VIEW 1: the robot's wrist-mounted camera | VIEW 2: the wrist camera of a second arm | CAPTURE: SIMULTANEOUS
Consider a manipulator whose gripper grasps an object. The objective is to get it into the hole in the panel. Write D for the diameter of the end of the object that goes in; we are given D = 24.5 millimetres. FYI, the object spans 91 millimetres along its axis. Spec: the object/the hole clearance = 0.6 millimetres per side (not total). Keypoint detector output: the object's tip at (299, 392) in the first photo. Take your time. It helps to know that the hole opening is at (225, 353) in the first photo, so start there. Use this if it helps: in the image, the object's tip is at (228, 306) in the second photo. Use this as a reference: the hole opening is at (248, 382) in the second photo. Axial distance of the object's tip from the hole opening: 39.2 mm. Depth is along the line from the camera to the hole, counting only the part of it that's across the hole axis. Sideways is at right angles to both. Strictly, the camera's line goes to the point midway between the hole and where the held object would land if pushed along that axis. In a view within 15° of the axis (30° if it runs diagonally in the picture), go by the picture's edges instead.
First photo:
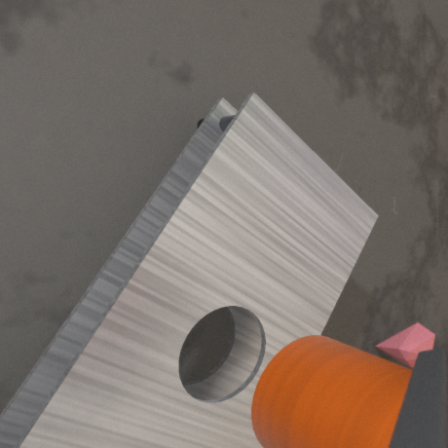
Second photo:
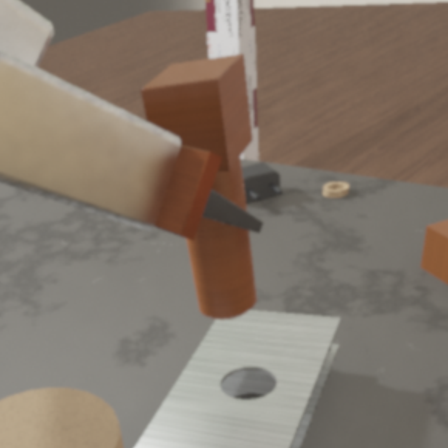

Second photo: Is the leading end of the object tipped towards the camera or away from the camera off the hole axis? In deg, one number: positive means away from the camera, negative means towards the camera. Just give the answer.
1
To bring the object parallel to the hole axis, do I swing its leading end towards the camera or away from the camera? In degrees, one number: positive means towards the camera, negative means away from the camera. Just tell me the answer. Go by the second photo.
1
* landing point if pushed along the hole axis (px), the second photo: (233, 381)
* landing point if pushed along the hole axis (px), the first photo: (204, 346)
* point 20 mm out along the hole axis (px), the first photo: (269, 374)
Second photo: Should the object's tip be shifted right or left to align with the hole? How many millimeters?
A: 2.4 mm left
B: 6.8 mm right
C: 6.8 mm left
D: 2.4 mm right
B
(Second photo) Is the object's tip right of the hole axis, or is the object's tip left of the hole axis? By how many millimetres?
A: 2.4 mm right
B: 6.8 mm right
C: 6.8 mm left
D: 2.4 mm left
C
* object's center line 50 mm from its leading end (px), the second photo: (210, 190)
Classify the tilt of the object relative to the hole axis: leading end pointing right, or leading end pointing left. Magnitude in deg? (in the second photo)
right, 4 degrees
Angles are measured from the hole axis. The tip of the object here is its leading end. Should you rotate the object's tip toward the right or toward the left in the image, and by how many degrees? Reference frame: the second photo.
Toward the left, 4°
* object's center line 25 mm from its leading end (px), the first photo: (383, 438)
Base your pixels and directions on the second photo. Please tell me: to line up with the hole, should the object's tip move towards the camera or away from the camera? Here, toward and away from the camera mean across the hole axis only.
towards
